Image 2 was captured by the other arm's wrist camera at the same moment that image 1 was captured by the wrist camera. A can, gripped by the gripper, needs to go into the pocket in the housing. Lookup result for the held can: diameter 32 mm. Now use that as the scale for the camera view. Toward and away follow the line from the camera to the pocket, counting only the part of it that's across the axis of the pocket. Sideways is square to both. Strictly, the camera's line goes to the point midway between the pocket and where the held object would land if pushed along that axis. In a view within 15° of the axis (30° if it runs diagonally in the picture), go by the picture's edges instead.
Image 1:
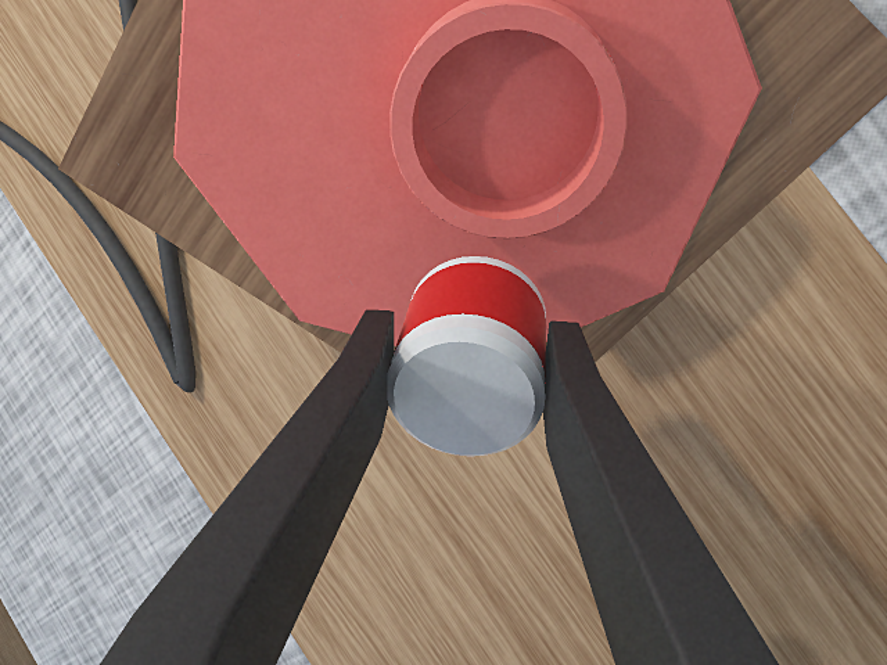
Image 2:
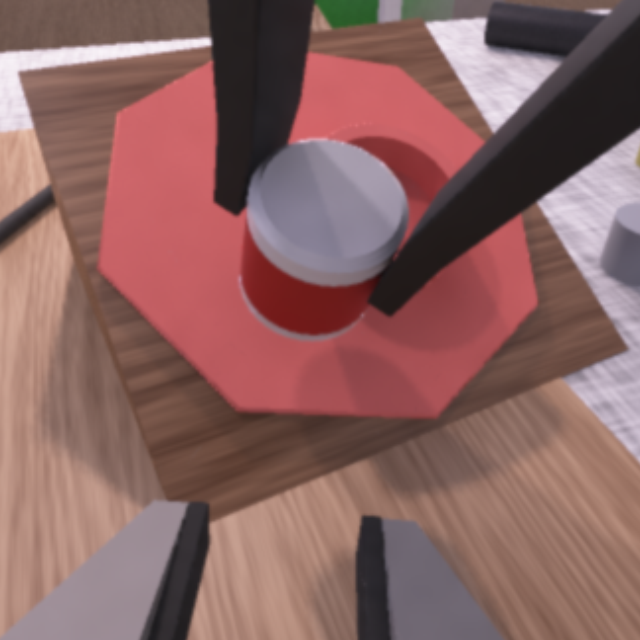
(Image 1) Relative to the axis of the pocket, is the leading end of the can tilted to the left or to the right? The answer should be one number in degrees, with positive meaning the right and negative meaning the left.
2

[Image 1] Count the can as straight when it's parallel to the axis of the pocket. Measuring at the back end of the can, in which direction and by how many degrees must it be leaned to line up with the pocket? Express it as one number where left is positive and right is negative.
-2°

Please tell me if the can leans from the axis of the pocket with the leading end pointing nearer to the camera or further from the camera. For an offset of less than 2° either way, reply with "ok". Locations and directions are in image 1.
ok

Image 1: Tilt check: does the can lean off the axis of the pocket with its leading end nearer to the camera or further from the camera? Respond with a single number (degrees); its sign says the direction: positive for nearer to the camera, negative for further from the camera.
1

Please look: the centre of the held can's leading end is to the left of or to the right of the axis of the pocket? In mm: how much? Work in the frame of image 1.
3.5 mm left

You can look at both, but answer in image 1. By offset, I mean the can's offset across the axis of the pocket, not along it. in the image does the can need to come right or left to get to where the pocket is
right

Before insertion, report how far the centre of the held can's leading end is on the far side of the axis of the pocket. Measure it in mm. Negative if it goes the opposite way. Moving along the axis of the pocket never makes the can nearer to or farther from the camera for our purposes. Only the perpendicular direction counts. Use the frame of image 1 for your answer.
42.4

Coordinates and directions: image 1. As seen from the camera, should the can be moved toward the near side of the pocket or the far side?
near

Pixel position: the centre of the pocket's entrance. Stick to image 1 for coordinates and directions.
[506, 130]

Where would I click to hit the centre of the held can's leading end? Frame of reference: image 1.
[478, 313]

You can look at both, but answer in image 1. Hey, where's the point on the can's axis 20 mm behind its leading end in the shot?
[470, 360]

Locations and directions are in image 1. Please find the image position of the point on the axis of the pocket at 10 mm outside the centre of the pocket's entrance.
[506, 145]

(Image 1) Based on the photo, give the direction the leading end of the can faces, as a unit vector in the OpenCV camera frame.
[0.12, -0.53, 0.84]

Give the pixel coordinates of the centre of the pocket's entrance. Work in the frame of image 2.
[389, 192]

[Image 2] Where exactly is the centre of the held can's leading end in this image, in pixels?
[305, 284]

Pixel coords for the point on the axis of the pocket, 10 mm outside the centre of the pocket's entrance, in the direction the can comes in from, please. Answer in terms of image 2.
[401, 169]

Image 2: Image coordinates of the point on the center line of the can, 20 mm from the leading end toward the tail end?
[319, 238]

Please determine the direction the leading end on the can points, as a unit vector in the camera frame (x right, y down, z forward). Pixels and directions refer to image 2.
[-0.18, 0.41, 0.89]

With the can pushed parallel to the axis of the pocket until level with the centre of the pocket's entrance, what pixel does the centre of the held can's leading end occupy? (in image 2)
[301, 293]

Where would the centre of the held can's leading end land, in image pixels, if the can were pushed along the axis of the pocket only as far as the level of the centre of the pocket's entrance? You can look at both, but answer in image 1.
[478, 304]
